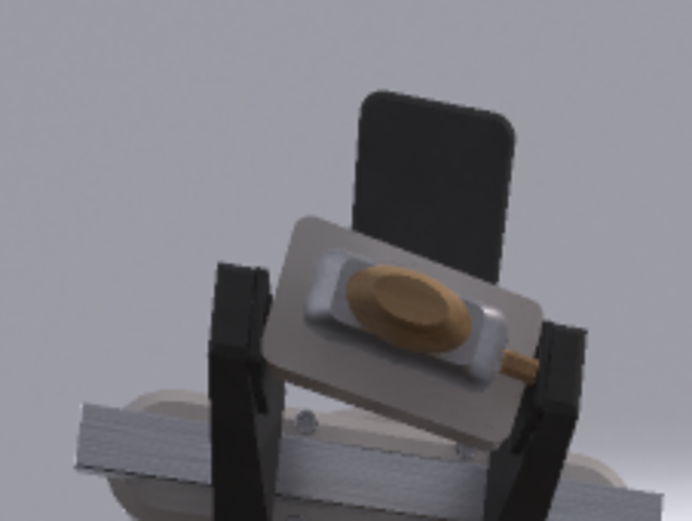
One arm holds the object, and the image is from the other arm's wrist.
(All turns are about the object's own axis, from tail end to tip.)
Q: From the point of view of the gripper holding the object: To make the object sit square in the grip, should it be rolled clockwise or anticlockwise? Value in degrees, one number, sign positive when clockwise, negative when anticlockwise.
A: 10
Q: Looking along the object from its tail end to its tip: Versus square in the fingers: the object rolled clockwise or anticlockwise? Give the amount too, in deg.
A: Anticlockwise, 10°
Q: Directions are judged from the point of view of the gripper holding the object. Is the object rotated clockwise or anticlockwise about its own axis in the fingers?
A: Anticlockwise
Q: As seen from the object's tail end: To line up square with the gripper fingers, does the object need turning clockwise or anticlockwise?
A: Clockwise
